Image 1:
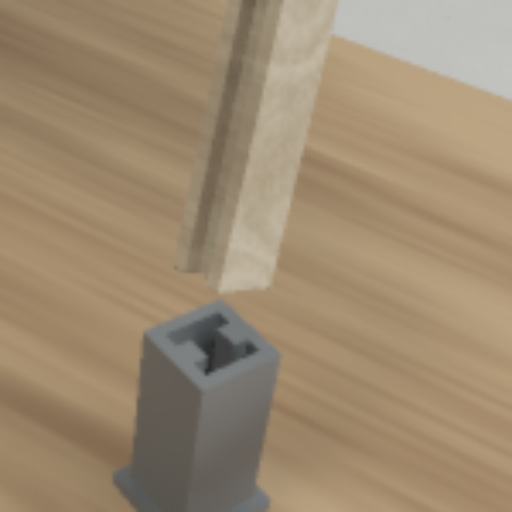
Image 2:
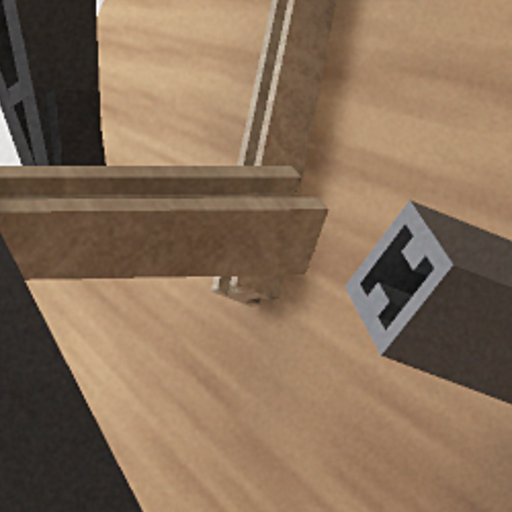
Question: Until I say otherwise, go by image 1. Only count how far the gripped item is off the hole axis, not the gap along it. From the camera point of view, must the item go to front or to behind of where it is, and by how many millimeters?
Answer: To behind, 2.3 mm
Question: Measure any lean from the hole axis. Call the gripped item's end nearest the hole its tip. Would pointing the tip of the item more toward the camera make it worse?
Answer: Yes
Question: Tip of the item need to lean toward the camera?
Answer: No
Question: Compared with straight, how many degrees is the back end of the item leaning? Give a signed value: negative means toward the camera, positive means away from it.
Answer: +20°
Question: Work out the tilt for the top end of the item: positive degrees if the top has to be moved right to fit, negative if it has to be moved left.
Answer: -4°
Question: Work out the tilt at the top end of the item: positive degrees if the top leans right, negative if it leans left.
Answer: +4°
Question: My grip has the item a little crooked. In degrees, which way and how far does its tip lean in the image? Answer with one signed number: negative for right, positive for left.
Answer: 4°
